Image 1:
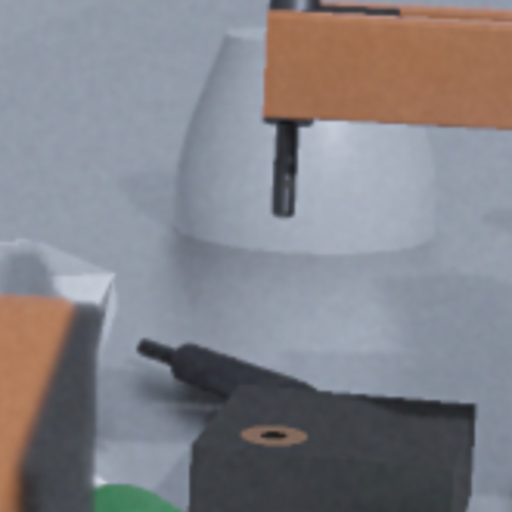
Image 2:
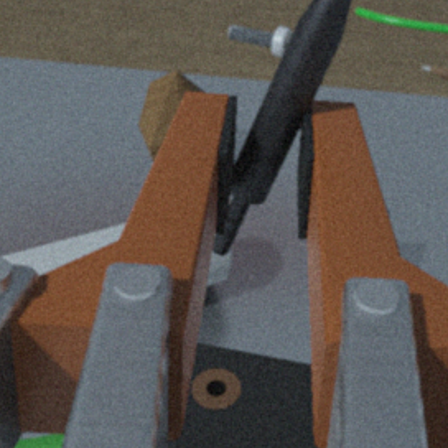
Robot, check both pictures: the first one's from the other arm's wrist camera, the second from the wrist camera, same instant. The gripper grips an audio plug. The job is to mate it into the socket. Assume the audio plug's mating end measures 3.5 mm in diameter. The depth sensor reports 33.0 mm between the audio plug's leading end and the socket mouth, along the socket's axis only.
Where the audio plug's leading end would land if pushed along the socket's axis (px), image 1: (273, 436)
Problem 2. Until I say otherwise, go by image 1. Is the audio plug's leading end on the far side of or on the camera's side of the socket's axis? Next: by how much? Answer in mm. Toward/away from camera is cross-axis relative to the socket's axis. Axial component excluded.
Camera's side, 1 mm
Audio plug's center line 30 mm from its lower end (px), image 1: (294, 16)
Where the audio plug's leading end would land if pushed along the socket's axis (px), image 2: (213, 387)
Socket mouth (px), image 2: (216, 388)
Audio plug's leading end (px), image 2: (218, 250)
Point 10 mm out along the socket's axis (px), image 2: (217, 349)
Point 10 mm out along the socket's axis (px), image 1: (276, 370)
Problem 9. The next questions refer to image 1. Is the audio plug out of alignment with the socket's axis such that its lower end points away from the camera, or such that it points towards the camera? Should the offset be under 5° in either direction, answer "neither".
Towards
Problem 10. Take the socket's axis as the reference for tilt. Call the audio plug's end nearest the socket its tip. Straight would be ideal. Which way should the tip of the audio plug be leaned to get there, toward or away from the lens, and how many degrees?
Away from the lens, 18°
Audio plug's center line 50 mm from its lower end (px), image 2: (329, 10)
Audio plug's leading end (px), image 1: (282, 217)
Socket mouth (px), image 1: (273, 435)
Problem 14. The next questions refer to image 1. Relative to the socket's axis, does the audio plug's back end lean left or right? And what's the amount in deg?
Right, 1°
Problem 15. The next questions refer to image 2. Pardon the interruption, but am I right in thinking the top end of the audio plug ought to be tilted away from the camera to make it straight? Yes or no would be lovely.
Yes
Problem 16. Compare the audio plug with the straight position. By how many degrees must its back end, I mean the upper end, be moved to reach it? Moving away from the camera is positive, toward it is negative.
+2°
